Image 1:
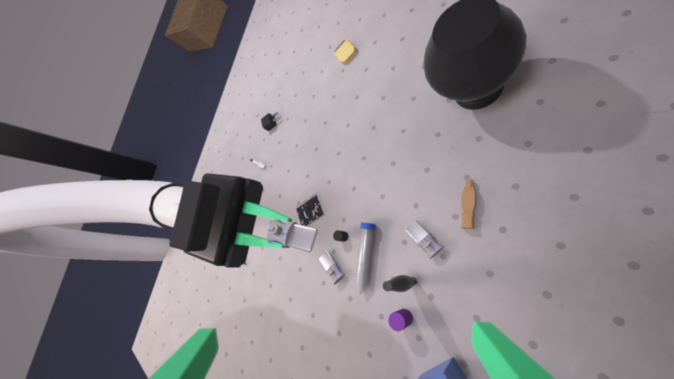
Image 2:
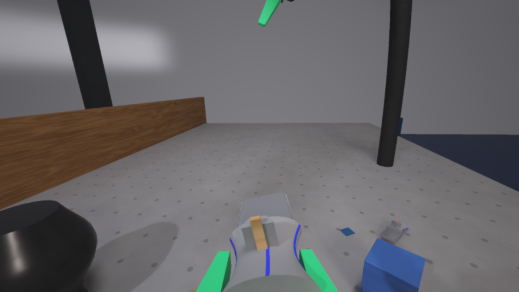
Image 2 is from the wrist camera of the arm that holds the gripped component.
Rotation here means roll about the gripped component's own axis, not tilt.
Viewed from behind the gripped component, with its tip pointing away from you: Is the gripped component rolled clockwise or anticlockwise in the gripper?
Anticlockwise

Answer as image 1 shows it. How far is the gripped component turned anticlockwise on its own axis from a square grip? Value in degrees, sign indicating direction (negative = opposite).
-11

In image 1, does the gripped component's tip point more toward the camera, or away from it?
Toward

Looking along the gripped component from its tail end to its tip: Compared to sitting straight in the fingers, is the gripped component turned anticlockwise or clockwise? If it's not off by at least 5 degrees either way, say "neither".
Anticlockwise
